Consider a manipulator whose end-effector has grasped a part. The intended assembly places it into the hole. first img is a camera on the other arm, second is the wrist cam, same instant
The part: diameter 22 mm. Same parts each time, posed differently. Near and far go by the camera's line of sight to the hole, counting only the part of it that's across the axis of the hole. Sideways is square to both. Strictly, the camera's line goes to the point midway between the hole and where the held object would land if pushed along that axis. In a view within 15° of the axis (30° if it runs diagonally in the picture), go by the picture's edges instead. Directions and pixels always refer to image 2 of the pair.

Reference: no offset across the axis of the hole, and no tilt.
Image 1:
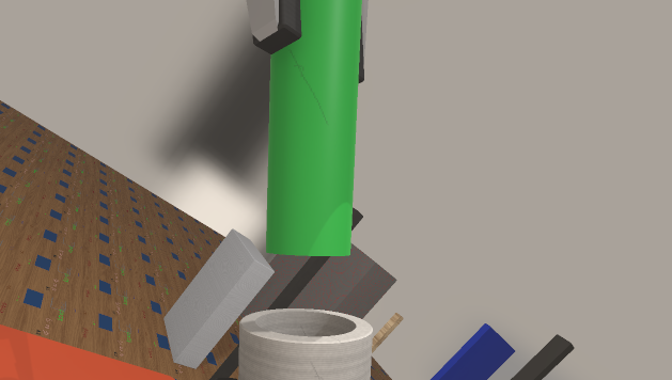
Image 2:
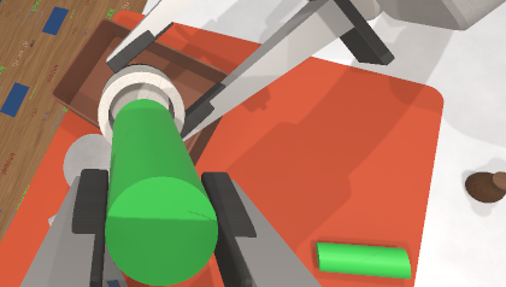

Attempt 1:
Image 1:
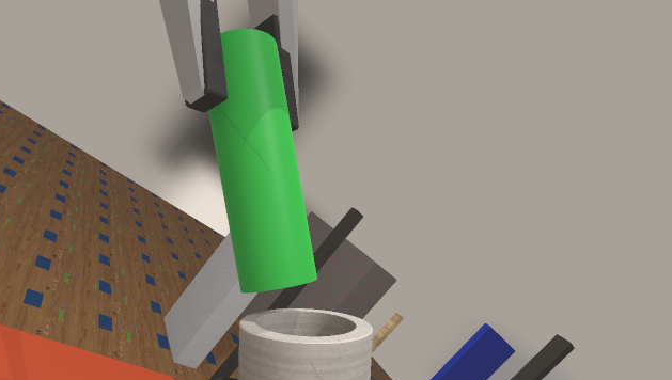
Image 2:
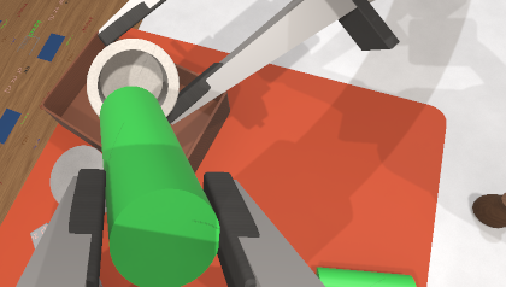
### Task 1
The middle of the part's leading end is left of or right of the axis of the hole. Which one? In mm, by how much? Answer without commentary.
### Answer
left, 1 mm
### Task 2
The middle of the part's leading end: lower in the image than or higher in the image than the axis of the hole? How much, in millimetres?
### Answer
lower, 10 mm

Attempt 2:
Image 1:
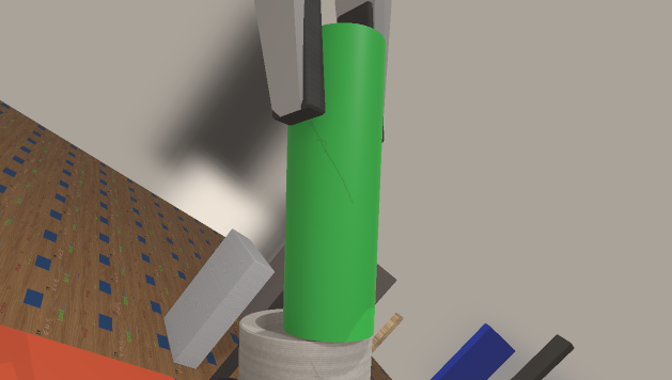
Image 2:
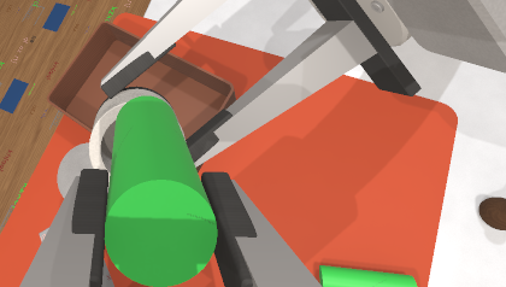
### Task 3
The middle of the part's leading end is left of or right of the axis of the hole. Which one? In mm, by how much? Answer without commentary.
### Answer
right, 4 mm
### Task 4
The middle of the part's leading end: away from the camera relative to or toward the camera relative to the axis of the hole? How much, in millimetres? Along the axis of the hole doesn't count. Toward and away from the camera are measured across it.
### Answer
toward, 8 mm

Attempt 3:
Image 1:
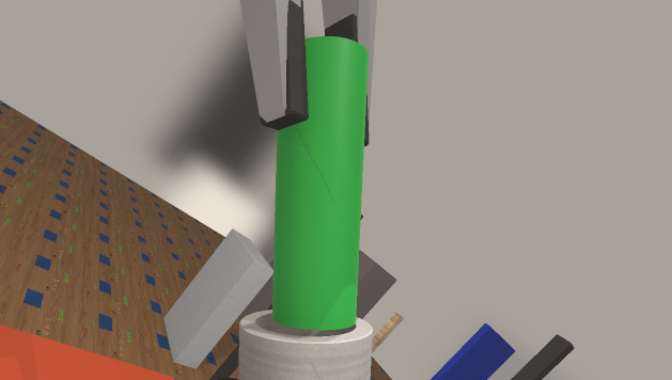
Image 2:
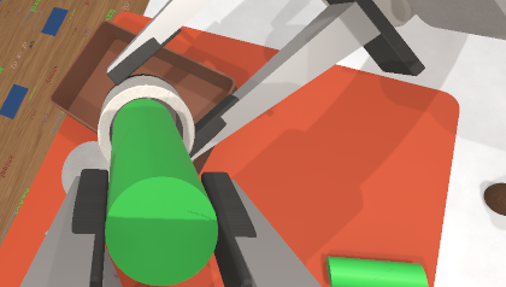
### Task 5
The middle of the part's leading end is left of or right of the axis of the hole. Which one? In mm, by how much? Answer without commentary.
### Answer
left, 1 mm
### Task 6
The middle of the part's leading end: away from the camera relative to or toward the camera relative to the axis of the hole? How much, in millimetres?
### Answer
toward, 2 mm

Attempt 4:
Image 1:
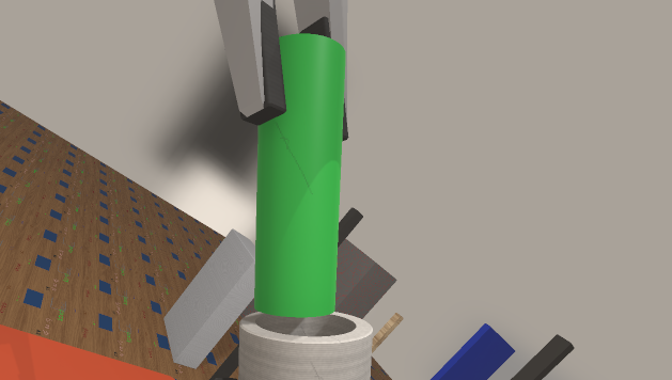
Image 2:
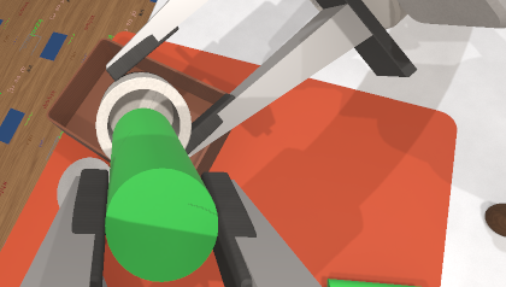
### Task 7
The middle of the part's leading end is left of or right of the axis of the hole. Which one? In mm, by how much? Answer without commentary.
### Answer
0 mm
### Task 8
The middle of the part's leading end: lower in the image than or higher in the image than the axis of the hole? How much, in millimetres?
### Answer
lower, 4 mm

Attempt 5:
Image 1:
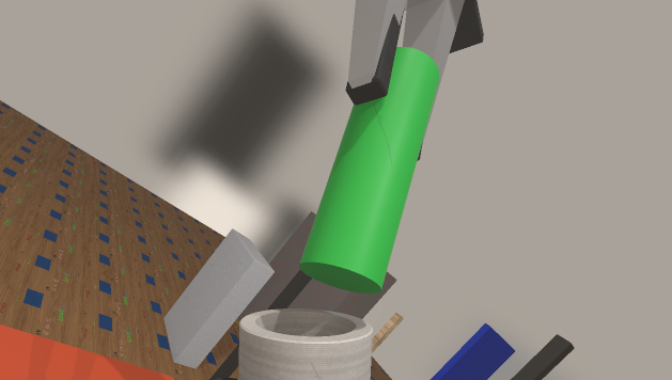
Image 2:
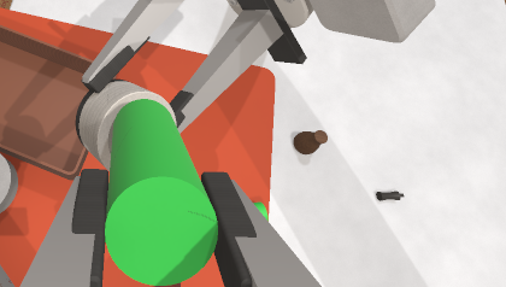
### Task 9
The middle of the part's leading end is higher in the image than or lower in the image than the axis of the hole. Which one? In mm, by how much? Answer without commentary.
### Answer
higher, 3 mm
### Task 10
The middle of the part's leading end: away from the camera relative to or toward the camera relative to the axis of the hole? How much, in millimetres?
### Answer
toward, 8 mm
